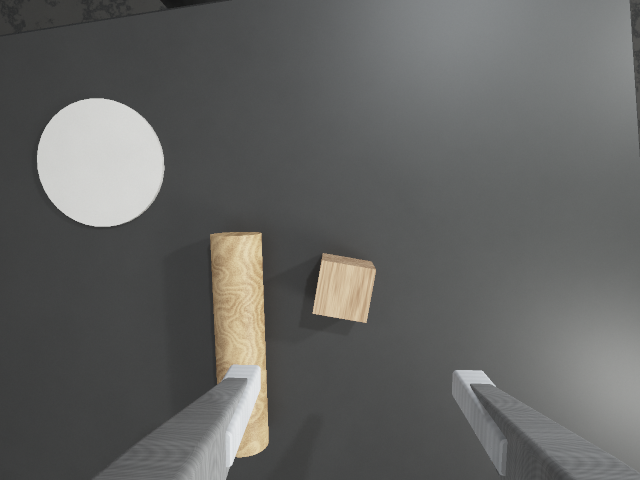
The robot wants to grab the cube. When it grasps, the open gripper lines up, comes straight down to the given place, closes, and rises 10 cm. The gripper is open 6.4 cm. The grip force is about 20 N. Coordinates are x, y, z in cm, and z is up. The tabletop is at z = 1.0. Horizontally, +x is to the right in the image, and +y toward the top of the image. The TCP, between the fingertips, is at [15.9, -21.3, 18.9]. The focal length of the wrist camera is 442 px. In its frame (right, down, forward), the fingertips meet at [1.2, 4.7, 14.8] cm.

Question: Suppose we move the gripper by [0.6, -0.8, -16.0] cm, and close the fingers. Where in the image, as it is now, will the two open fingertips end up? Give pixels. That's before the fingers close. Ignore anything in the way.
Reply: [306, 295] and [399, 296]

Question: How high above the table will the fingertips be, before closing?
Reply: 1.9 cm

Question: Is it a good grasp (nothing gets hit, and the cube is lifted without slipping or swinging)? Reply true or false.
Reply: true

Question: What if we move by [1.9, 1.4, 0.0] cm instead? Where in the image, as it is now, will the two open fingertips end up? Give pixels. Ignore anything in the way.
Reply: [315, 338] and [510, 342]

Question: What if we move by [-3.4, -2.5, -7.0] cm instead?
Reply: [215, 367] and [343, 370]

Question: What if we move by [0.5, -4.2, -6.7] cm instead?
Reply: [293, 404] and [422, 407]

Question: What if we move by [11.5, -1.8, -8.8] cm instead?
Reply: [502, 344] and [624, 346]

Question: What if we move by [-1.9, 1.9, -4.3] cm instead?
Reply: [232, 294] and [381, 297]

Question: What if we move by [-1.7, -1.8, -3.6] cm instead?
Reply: [234, 384] and [386, 388]
